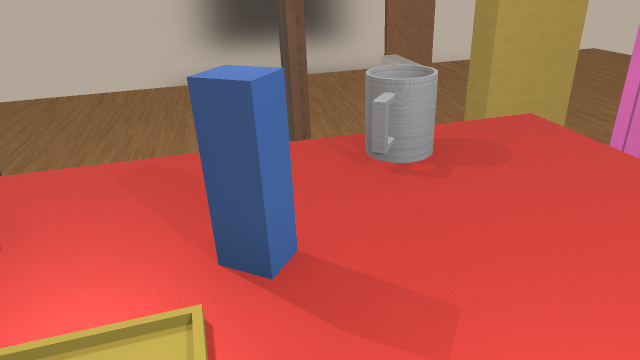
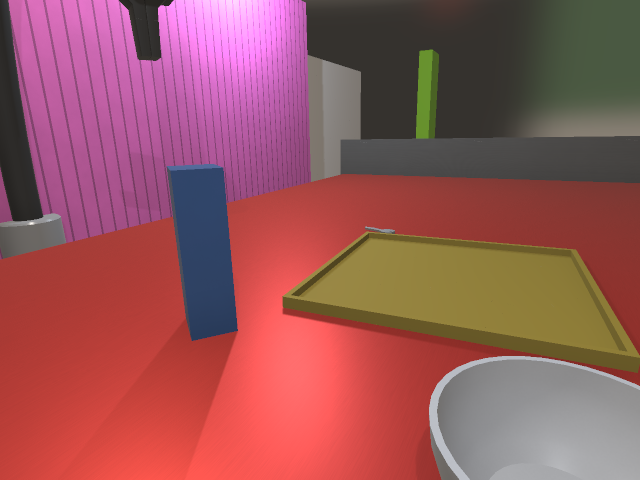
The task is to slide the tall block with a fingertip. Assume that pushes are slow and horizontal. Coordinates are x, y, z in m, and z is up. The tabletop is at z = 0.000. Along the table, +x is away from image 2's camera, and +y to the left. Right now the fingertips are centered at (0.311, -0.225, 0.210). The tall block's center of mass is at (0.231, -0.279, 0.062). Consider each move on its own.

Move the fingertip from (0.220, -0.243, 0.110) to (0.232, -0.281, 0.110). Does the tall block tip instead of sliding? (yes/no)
yes

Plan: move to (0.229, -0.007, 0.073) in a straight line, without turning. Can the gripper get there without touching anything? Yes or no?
Yes
